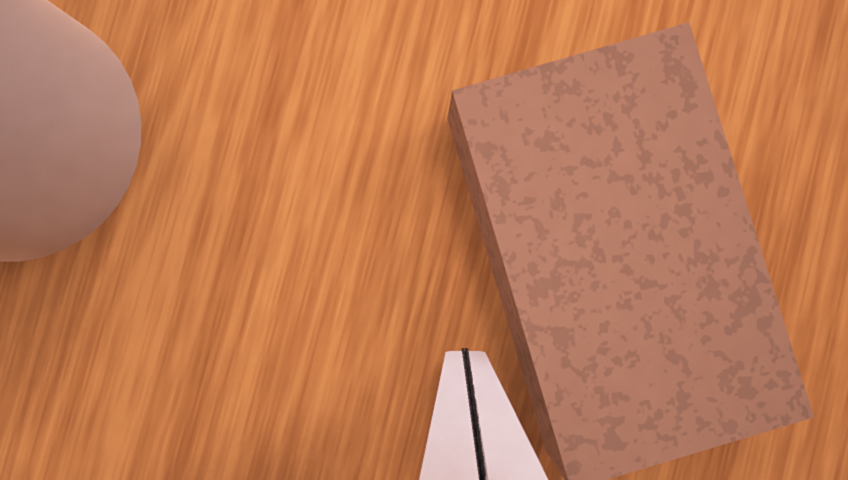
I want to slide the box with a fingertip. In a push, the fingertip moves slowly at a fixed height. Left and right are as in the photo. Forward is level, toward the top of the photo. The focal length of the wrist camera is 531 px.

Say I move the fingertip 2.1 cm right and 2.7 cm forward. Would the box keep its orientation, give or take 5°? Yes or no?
No

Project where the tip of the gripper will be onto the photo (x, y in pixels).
[549, 251]
